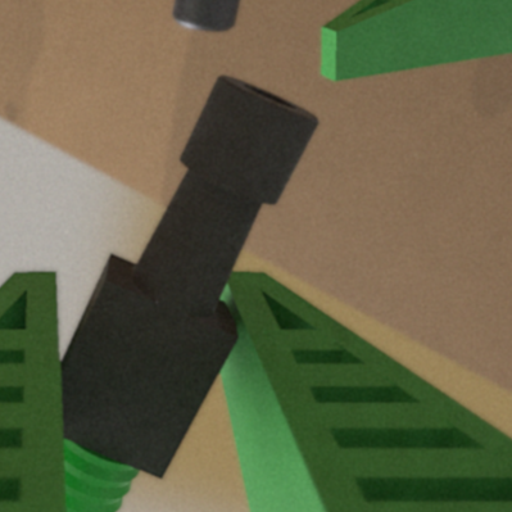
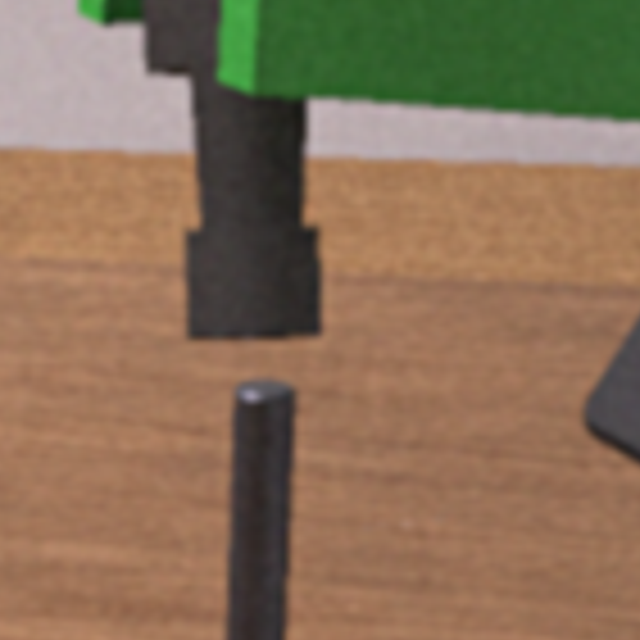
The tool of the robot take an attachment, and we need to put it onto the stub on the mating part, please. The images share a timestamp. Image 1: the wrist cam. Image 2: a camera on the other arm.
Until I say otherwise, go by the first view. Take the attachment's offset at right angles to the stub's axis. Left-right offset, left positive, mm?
-7.0 mm
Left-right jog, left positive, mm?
7.0 mm
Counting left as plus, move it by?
7.0 mm
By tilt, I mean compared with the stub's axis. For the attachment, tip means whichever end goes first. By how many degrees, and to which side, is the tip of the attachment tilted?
13° to the right
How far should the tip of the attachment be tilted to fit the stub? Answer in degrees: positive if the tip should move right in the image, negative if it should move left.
-13°
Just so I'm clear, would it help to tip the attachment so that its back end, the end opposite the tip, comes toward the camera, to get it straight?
No
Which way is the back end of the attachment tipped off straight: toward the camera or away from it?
The back end is tipped toward the camera.
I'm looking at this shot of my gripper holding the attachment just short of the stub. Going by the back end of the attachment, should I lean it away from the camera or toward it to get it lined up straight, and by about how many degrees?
Away from the camera, 10°
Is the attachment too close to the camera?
No.
